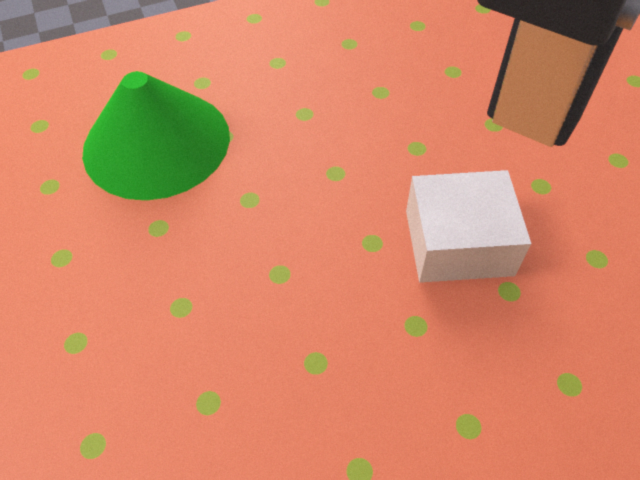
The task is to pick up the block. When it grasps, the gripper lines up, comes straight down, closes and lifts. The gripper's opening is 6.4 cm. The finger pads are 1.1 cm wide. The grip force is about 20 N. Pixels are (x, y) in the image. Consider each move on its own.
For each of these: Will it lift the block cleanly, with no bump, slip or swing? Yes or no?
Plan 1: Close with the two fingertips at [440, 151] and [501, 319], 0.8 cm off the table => Yes
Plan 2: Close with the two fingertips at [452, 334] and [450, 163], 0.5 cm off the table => Yes
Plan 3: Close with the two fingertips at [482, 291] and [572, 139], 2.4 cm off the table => No
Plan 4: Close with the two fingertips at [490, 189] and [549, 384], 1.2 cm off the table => No
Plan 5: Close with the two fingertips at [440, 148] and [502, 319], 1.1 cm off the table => Yes
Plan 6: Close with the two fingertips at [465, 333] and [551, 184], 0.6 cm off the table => No
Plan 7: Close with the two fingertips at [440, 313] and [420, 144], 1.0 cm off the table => Yes
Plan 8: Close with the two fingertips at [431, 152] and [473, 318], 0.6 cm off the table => Yes
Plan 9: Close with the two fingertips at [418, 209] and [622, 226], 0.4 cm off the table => No
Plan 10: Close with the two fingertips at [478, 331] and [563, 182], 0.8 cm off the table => No
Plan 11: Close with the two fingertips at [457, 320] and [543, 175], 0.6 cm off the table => No
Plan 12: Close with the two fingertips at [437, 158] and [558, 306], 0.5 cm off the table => Yes
